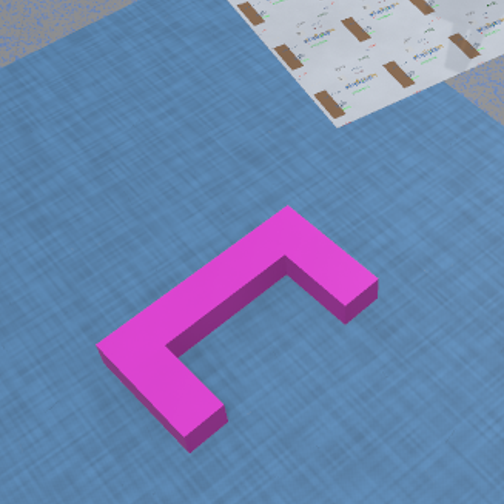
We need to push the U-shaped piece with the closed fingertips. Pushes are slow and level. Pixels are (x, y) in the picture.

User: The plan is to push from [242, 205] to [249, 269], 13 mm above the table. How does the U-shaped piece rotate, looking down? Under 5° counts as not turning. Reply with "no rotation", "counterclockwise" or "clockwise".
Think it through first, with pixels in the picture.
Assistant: In the picture, it goes mostly down.
The center of mass is at [231, 311].
The push's line passes right of the center of mass.
Pushing down, right of the center of mass, turns it clockwise.
Answer: clockwise
